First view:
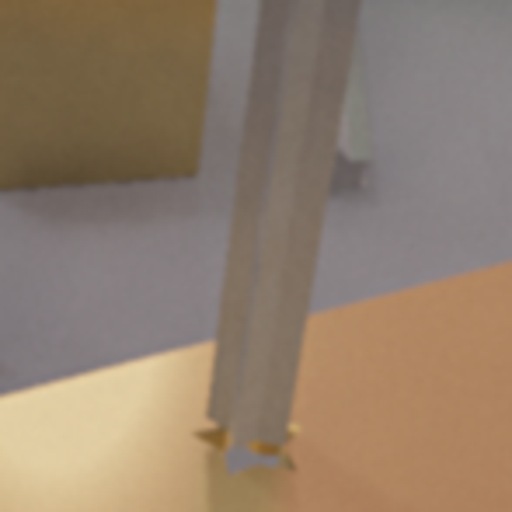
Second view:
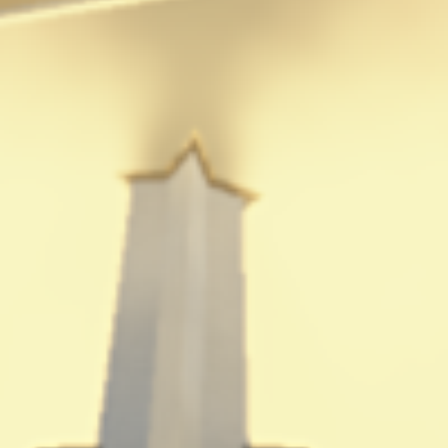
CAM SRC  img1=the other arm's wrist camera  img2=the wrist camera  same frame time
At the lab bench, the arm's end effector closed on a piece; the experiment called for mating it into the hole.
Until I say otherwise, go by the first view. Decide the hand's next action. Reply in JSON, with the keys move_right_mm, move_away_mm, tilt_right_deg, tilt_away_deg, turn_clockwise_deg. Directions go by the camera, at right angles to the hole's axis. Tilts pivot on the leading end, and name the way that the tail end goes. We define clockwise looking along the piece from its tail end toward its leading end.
{"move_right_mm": 0.2, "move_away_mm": -0.4, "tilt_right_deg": 0, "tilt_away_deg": 0, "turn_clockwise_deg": 0}
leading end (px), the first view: (250,424)
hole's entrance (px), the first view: (250,441)
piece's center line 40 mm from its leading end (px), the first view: (307,49)
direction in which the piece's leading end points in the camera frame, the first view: [-0.07, 0.77, 0.64]
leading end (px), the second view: (184,208)
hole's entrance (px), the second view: (185,207)
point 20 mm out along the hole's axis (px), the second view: (180,289)
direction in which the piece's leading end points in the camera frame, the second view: [0.00, -0.44, 0.90]
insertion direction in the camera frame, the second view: [0.00, -0.43, 0.90]
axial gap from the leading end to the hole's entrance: 1.8 mm
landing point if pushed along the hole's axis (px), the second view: (185,201)
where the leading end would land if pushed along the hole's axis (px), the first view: (248,439)
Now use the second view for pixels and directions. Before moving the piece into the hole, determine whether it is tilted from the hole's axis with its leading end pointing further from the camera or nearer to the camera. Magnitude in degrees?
0°
